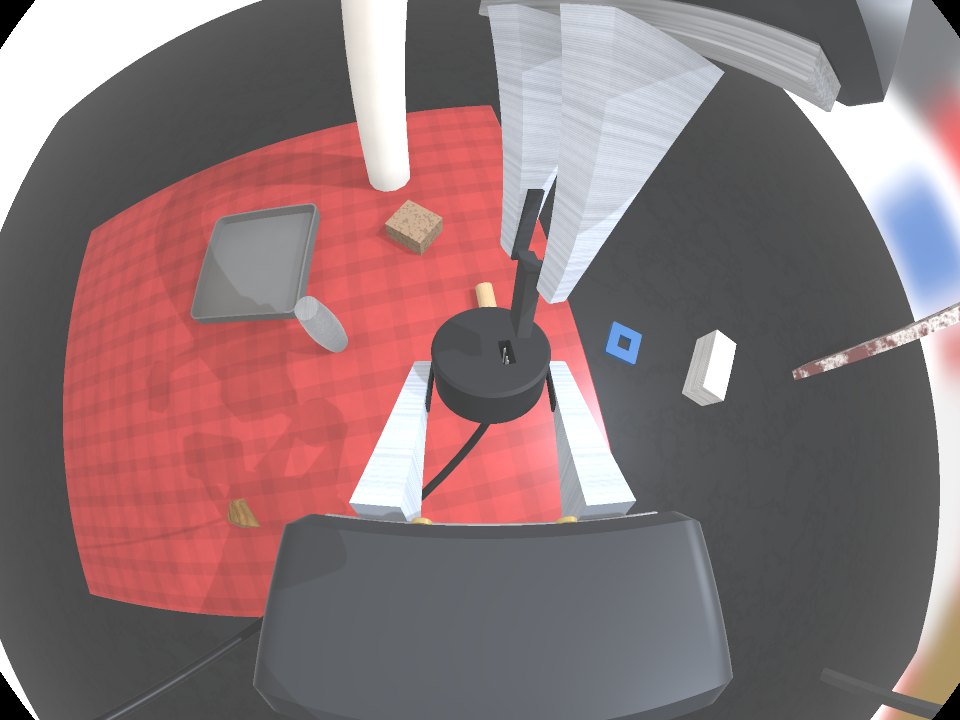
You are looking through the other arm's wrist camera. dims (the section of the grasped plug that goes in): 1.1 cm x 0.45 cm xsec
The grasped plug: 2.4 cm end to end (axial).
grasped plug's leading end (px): [519, 326]
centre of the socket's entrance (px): [506, 351]
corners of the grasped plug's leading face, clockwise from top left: [509, 316], [522, 315], [530, 338], [516, 339]
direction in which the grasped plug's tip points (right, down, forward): [-0.07, 0.68, 0.73]
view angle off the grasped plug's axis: 49°
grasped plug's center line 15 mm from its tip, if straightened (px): [524, 290]
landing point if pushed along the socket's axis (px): [515, 360]
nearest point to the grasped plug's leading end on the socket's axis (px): [510, 317]
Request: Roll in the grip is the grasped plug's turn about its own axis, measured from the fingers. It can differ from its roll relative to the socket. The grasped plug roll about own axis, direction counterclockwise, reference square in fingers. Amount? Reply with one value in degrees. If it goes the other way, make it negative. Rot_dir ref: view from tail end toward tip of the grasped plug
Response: -17
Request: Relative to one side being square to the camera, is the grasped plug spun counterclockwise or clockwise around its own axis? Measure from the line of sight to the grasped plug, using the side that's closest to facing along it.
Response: counterclockwise
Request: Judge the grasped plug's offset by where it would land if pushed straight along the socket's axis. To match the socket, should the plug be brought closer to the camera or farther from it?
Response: Farther
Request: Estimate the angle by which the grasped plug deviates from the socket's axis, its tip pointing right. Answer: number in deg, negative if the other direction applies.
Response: -2
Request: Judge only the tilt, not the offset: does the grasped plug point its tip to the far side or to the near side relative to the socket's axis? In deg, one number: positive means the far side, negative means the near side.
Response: -4
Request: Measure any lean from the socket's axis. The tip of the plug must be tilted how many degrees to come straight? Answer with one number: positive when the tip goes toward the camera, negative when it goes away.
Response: -4°
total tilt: 4°
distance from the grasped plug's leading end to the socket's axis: 4.9 mm
